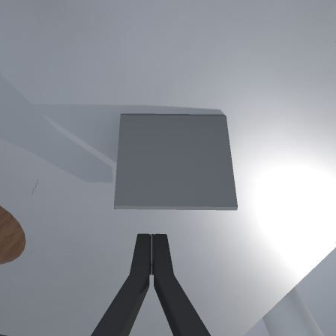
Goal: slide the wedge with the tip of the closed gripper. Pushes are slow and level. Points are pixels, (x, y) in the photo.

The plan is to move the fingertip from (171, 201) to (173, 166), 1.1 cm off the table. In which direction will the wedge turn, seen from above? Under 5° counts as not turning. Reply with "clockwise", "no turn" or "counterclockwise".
no turn
